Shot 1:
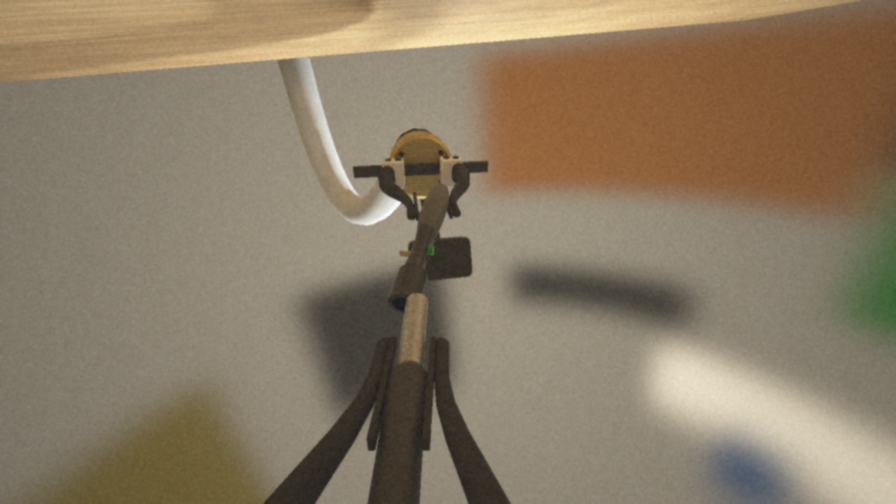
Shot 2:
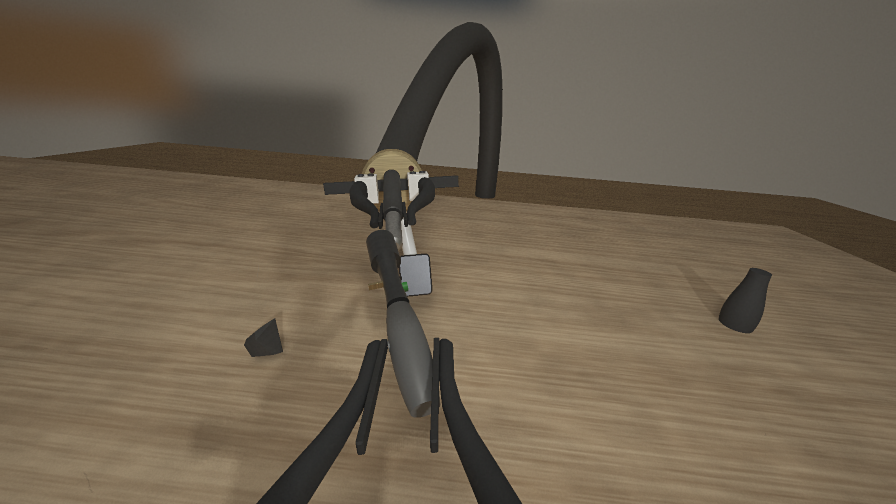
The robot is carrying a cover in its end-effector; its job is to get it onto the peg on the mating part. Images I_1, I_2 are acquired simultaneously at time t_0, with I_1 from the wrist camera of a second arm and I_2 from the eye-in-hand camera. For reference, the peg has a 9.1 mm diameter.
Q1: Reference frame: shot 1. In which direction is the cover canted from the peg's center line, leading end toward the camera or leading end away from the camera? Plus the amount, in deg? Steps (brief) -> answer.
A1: Leading end at (403, 304)
50 mm back along its center line: (427, 230)
If it were straight, that would be at (413, 241)
The difference has a component of 14.0 px toward the camera
At about 1.53 px/mm, that's 14.0 / 1.53 = 9.2 mm
Its back end leans asin(9.2 / 50) = 11° that way, so its leading end points away from the camera
Answer: Away, 11 deg
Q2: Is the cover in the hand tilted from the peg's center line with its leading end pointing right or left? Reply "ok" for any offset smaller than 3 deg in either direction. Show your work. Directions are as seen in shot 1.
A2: Leading end at (403, 304)
50 mm back along its center line: (427, 230)
If it were straight, that would be at (413, 241)
The difference has a component of 12.2 px right
At about 1.83 px/mm, that's 12.2 / 1.83 = 6.7 mm
Its back end leans asin(6.7 / 50) = 8° that way, so its leading end points left
Answer: Left
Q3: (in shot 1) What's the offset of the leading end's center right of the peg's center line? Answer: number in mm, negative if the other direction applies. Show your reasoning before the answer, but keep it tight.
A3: Leading end at (403, 304), peg at (417, 298)
Gap along the axis ≈ 1.7 mm
Pushed straight on, it lands at (402, 307)
Its miss has a component of 13.6 px left
Scale that way ≈ 2.37 px/mm
Offset = 13.6 / 2.37 = 5.7 mm
Answer: -5.7
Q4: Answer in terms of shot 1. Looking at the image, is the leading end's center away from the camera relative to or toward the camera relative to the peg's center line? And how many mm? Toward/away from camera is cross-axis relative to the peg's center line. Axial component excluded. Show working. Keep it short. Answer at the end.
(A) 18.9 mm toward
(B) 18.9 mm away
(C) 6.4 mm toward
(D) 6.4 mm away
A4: Leading end at (403, 304), peg at (417, 298)
Gap along the axis ≈ 1.7 mm
Pushed straight on, it lands at (402, 307)
Its miss has a component of 11.0 px away from the camera
Scale that way ≈ 1.72 px/mm
Offset = 11.0 / 1.72 = 6.4 mm
Answer: D
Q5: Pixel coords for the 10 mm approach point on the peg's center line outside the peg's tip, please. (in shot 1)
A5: (419, 282)
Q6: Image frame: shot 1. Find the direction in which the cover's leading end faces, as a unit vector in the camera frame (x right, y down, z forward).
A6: [-0.16, 0.67, -0.73]
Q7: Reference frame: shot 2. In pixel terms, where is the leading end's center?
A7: (380, 240)
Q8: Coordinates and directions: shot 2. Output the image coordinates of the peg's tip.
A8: (394, 246)
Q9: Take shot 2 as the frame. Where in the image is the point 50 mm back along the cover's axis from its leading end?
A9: (400, 316)
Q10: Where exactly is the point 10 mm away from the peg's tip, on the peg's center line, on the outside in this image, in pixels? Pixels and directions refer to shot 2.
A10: (394, 256)
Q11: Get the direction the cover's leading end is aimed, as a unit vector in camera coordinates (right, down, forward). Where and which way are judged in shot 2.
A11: [-0.32, -0.62, 0.72]
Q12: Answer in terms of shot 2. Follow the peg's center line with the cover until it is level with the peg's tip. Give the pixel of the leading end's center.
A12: (380, 238)
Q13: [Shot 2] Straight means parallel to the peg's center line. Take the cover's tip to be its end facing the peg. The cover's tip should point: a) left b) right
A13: b
